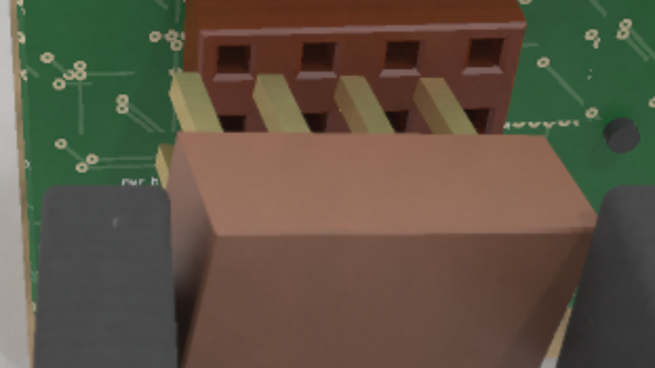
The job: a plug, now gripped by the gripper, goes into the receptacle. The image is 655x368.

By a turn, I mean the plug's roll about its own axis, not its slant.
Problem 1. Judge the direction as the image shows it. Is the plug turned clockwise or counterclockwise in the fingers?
Clockwise
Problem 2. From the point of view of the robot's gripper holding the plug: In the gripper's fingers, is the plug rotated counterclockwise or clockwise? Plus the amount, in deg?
Clockwise, 8 deg
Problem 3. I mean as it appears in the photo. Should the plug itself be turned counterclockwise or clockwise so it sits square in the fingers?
Counterclockwise
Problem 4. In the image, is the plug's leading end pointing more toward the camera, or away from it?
Away
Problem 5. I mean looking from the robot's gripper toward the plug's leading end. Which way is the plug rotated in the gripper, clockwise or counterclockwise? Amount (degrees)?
Clockwise, 8 deg
